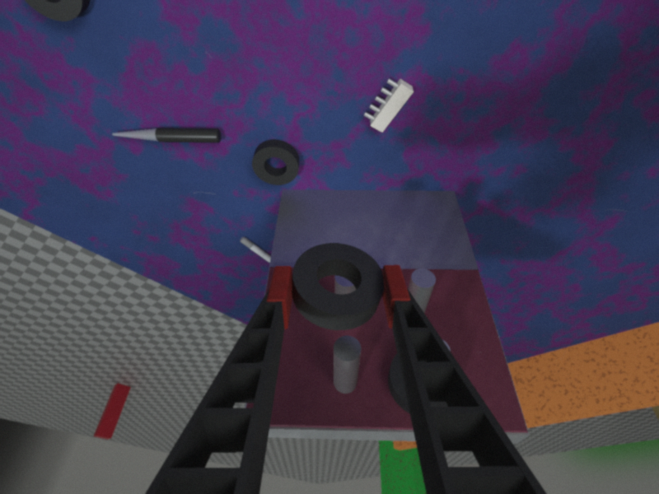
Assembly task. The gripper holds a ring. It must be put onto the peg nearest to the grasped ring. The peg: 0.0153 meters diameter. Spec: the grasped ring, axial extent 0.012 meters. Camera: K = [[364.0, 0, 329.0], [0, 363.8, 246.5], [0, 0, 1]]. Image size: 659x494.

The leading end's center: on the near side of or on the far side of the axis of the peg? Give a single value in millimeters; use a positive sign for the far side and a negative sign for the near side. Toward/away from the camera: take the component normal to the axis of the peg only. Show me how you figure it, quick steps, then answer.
Leading end at [335, 292], peg at [347, 348]
Gap along the axis ≈ 41.7 mm
Pushed straight on, it lands at [335, 333]
Its miss has a component of 14.1 px to the far side
Scale that way ≈ 1.63 px/mm
Offset = 14.1 / 1.63 = 8.7 mm
=> 8.7

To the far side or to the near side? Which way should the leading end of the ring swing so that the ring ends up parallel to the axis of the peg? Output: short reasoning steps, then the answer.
If it were straight, the ring would be seen about 34° from end-on
It's seen about 38° from end-on
Its rear end leans 38 - 34 = 4° to the far side, so its leading end points to the near side
=> Far side

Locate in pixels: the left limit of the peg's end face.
[333, 347]

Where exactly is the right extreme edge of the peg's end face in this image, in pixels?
[361, 348]

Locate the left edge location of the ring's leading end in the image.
[291, 287]

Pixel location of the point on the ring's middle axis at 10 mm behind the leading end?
[338, 279]

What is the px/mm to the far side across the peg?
1.7

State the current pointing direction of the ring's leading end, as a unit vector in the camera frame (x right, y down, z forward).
[-0.12, 0.69, 0.71]

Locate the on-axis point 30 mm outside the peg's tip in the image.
[348, 320]
